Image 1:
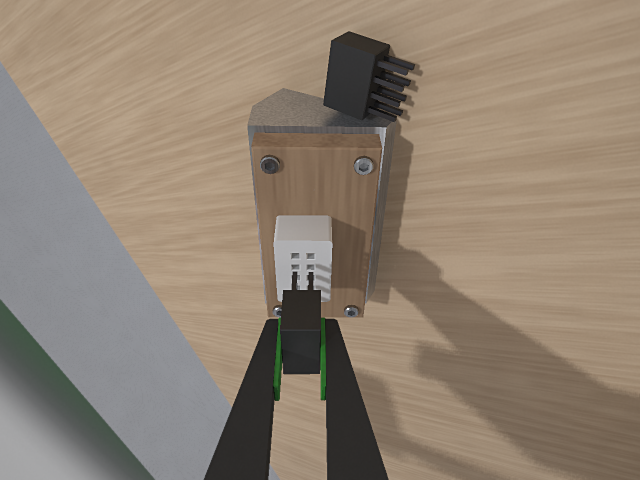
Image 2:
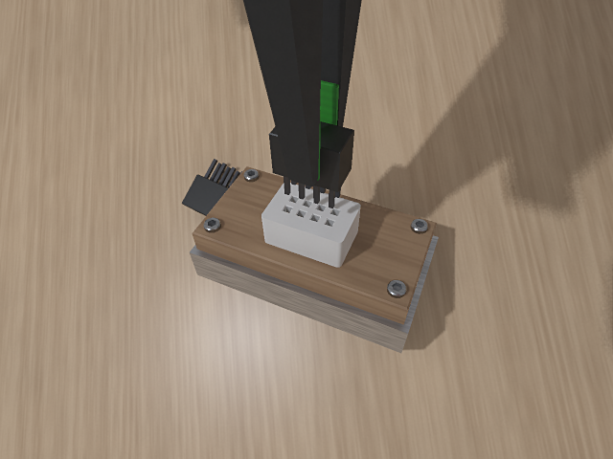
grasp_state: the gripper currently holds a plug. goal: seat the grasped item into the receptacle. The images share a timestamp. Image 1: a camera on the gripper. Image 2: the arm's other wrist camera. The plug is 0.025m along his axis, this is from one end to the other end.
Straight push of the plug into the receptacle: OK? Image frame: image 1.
Yes. It's lined up and straight, so slide it straight in.
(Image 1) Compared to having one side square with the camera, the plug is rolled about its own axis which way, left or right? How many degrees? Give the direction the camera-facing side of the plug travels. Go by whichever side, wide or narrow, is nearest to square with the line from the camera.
left, 2.1 deg
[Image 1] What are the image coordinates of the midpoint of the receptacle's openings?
[303, 273]
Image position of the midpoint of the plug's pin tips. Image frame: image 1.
[303, 289]
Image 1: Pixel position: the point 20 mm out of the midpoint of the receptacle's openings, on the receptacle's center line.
[301, 319]
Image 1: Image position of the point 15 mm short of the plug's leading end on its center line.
[302, 326]
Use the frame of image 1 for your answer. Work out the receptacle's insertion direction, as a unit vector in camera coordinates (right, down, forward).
[-0.02, -0.64, 0.77]
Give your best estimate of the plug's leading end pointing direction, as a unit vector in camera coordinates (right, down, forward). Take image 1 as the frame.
[-0.02, -0.64, 0.77]
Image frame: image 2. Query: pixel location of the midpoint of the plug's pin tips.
[312, 194]
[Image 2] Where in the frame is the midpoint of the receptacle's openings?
[311, 210]
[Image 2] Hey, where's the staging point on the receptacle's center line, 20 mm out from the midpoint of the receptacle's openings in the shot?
[311, 164]
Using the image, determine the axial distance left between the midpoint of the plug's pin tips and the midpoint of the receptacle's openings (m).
0.007 m
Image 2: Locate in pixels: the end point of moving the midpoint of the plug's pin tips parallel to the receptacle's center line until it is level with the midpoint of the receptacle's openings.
[312, 210]
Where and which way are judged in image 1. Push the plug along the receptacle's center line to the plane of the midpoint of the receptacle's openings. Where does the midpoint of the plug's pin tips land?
[303, 273]
